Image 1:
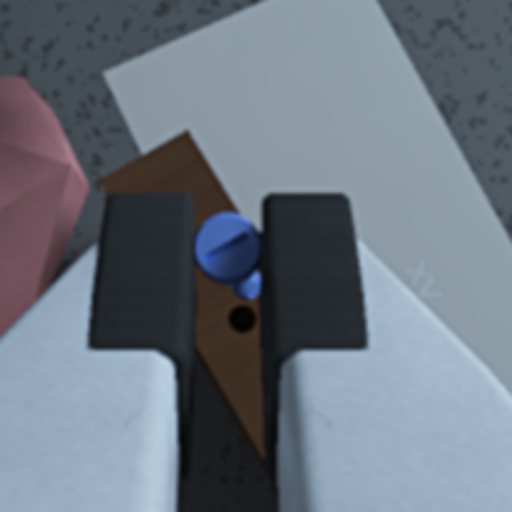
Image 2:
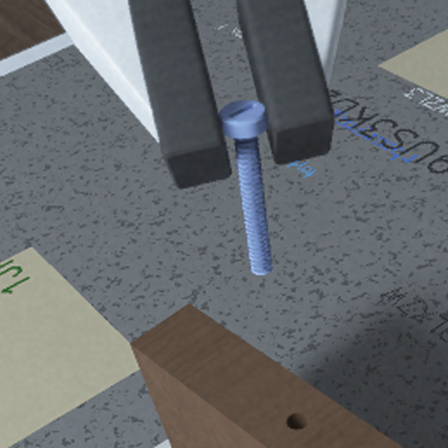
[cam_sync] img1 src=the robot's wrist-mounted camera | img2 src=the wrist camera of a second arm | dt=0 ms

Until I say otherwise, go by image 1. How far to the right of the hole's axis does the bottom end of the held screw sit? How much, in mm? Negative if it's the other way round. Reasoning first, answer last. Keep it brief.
Lower end at (246, 285), hole at (242, 318)
Gap along the axis ≈ 40.5 mm
Pushed straight in, it lands at (242, 319)
Its miss has a component of 0.4 px to the right
Scale that way ≈ 5.84 px/mm
Offset = 0.4 / 5.84 = 0.1 mm
Answer: 0.1
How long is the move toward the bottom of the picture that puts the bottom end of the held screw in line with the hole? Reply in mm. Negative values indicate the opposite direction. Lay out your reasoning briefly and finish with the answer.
Lower end at (246, 285), hole at (242, 318)
Gap along the axis ≈ 40.5 mm
Pushed straight in, it lands at (242, 319)
Its miss has a component of 1.0 px toward the bottom of the picture
Scale that way ≈ 5.83 px/mm
Offset = 1.0 / 5.83 = 0.2 mm
Answer: -0.2
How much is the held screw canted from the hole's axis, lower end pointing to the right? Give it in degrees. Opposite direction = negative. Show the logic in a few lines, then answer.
Lower end at (246, 285)
30 mm back along its center line: (227, 247)
If it were straight, that would be at (251, 244)
The difference has a component of 24.4 px to the left
At about 9.32 px/mm, that's 24.4 / 9.32 = 2.6 mm
Its top leans asin(2.6 / 30) = 5° that way, so its lower end points to the right
Answer: 5
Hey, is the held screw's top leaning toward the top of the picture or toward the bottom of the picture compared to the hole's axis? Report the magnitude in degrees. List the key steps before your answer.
Lower end at (246, 285)
30 mm back along its center line: (227, 247)
If it were straight, that would be at (251, 244)
The difference has a component of 1.9 px toward the bottom of the picture
At about 9.14 px/mm, that's 1.9 / 9.14 = 0.2 mm
Its top leans asin(0.2 / 30) = 0° that way
Answer: 0°
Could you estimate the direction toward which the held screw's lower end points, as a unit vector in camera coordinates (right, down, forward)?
[0.09, 0.25, 0.97]
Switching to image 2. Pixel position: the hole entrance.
(297, 420)
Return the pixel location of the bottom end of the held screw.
(262, 269)
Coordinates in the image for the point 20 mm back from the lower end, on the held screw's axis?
(249, 169)
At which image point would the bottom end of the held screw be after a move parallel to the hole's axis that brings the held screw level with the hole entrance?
(297, 420)
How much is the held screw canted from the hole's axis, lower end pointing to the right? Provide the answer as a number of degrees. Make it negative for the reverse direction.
-5
